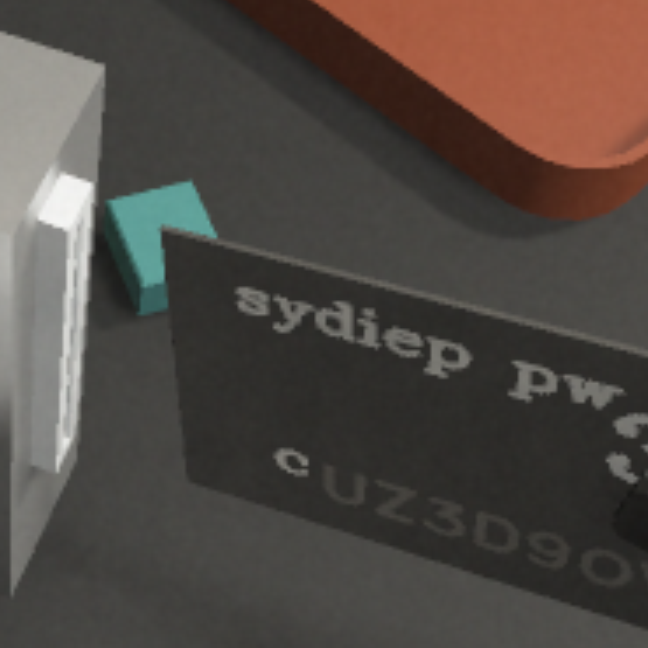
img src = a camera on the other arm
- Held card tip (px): (175, 364)
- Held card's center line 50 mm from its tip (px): (546, 473)
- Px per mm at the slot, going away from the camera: 1.3
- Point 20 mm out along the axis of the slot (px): (207, 392)
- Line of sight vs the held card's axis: 73 degrees
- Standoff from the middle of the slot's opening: 14.9 mm
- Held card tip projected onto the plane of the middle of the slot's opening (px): (73, 328)

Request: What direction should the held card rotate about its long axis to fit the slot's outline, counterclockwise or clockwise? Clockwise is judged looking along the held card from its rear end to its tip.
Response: Counterclockwise

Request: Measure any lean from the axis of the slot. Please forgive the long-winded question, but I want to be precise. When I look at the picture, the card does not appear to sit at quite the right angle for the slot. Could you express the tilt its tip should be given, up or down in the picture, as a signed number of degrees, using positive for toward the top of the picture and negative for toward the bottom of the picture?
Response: +3°

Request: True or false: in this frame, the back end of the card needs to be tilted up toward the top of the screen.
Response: False

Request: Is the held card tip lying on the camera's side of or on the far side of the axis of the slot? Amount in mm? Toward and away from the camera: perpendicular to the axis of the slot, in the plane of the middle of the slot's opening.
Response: Can't tell exactly from this view: probably between 11.0 mm to the camera's side and 0.0 mm. A closer look or another angle would help.

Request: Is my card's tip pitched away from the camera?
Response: Yes.
